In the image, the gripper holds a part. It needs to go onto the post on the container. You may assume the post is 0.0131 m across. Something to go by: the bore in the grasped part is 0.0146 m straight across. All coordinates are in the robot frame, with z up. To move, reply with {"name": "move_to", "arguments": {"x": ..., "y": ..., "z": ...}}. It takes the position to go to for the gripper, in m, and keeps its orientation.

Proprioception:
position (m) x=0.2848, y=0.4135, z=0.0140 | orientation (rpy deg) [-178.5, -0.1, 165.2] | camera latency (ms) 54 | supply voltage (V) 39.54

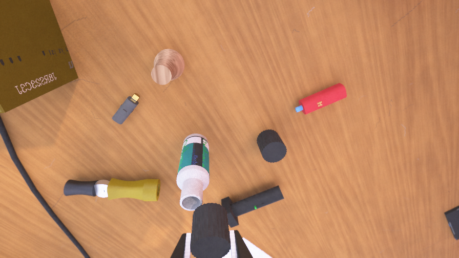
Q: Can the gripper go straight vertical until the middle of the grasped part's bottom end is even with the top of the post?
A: {"name": "move_to", "arguments": {"x": 0.2848, "y": 0.4135, "z": 0.0097}}
